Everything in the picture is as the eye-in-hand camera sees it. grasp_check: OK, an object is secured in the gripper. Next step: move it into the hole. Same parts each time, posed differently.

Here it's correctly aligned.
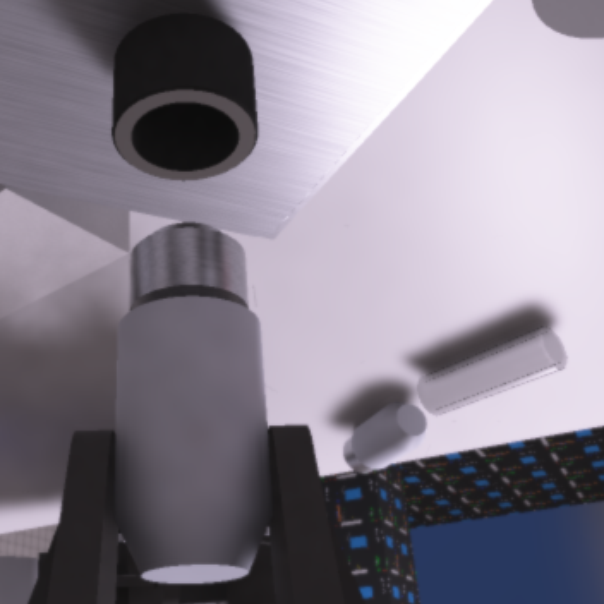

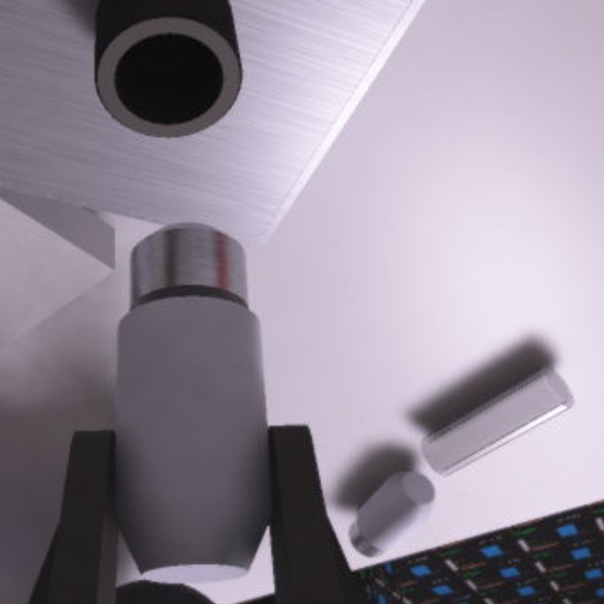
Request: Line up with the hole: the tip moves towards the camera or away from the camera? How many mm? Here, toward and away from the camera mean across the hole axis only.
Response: 10 mm towards
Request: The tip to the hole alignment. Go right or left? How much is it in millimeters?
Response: 1 mm left
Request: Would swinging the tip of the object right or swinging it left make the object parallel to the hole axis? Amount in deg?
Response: 3° left
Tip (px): x=187, y=244
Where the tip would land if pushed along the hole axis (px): x=178, y=133
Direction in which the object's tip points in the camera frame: [-0.04, -0.89, 0.46]

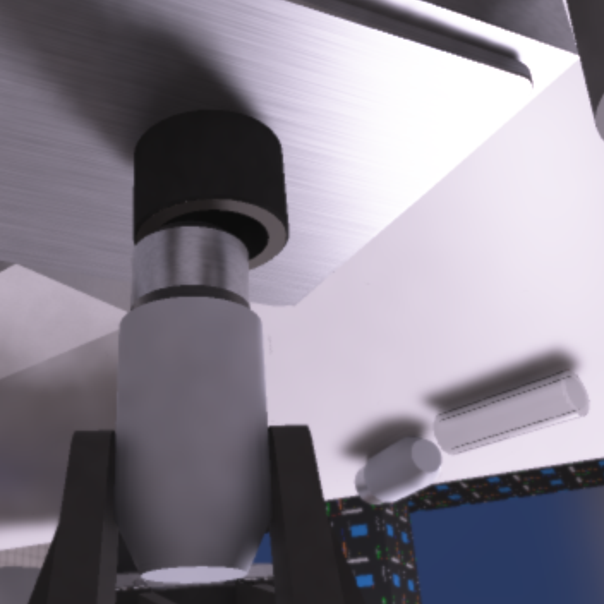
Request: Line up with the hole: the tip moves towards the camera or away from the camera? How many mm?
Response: 1 mm away
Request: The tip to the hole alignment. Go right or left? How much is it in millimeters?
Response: 3 mm right
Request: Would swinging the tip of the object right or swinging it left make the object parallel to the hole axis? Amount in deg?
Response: 1° left
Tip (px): x=189, y=242
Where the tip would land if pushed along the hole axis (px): x=189, y=237
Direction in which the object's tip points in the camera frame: [-0.03, -0.90, 0.44]

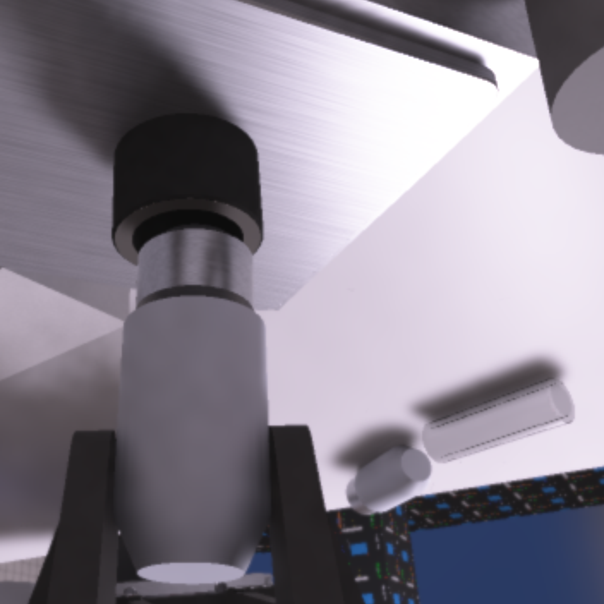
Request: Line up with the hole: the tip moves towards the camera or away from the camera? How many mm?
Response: 3 mm away
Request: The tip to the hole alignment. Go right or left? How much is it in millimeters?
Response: 1 mm left
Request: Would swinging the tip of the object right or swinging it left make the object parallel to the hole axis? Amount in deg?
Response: 2° left
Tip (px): x=195, y=246
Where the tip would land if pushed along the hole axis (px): x=195, y=230
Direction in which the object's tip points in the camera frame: [0.00, -0.88, 0.48]

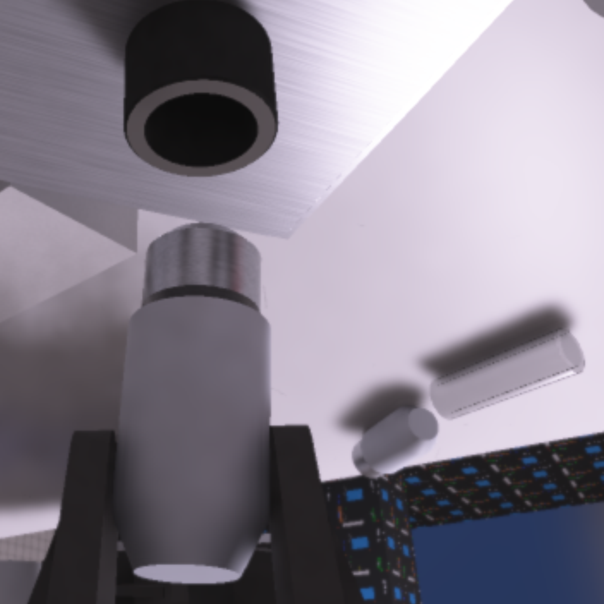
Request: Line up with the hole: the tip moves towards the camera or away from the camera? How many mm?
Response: 6 mm towards
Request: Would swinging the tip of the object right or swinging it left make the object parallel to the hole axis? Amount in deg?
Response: 4° left
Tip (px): x=204, y=244
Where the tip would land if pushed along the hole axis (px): x=201, y=158
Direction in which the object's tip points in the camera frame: [0.03, -0.89, 0.46]
